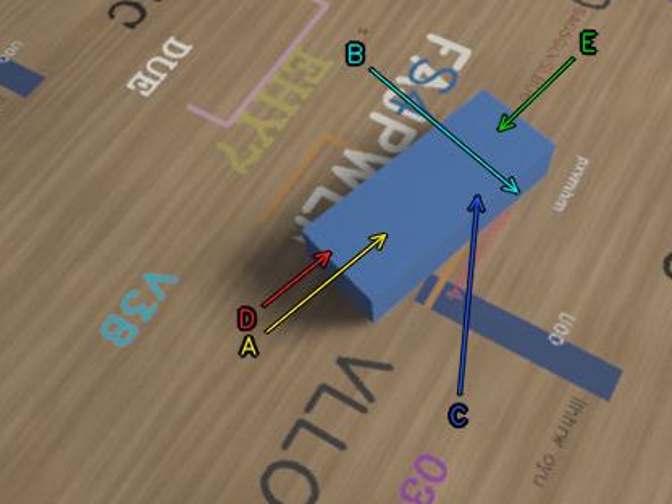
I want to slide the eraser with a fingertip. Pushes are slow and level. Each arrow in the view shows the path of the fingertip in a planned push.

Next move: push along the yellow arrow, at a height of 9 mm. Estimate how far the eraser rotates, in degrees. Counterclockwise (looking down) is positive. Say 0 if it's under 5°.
0
